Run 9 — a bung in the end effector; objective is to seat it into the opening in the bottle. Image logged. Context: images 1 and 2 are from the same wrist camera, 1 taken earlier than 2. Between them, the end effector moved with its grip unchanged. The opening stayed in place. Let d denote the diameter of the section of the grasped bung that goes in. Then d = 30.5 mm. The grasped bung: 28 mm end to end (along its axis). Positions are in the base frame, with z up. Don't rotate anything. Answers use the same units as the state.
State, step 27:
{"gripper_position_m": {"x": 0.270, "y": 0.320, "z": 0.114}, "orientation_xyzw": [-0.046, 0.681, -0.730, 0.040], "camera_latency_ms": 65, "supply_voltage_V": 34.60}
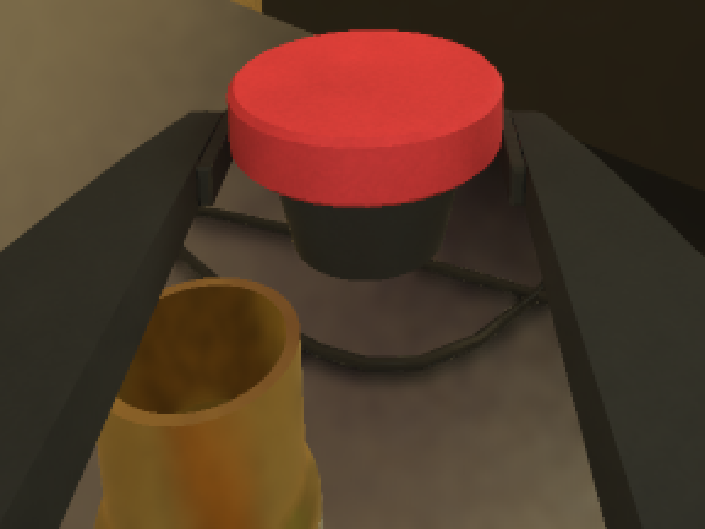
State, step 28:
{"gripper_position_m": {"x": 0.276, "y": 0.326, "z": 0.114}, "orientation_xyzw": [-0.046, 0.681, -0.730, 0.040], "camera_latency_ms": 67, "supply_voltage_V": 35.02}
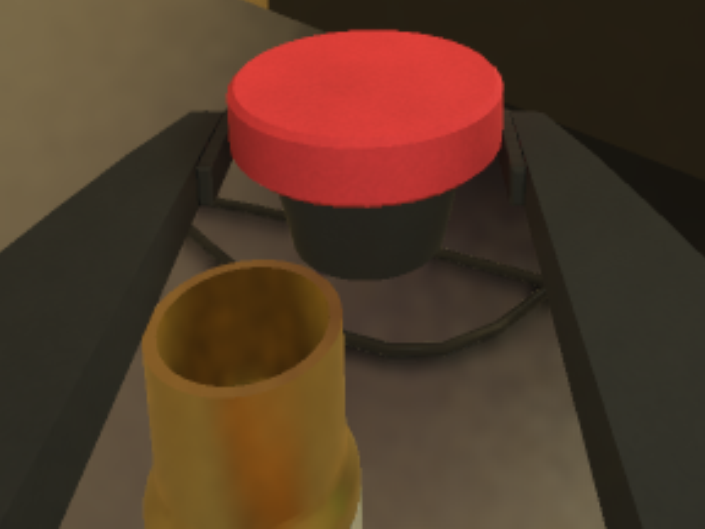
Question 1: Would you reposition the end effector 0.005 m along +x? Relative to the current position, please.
{"x": 0.005, "y": 0.000, "z": 0.000}

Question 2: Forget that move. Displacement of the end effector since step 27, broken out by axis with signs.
{"x": 0.006, "y": 0.006, "z": 0.000}
